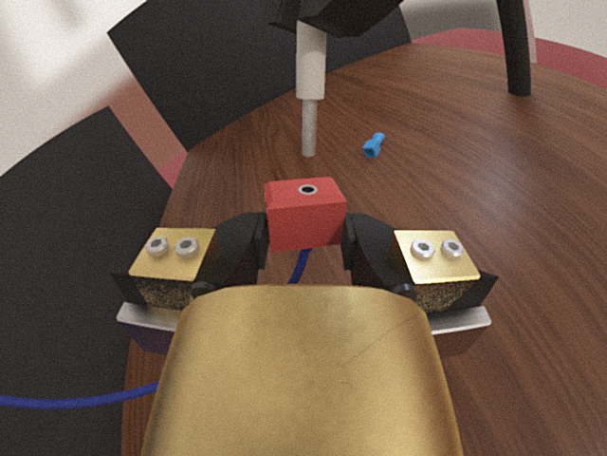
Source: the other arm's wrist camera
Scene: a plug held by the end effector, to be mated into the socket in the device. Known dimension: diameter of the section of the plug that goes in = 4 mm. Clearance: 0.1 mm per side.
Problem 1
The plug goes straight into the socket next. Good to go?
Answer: Yes. It's lined up and straight, so push it straight in.
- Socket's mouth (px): [307, 189]
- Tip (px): [308, 155]
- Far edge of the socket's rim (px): [307, 186]
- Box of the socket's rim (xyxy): [301, 186, 314, 192]
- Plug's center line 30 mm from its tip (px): [311, 55]
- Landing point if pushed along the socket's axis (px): [307, 189]
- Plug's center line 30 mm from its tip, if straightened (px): [310, 55]
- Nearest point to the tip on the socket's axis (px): [308, 155]
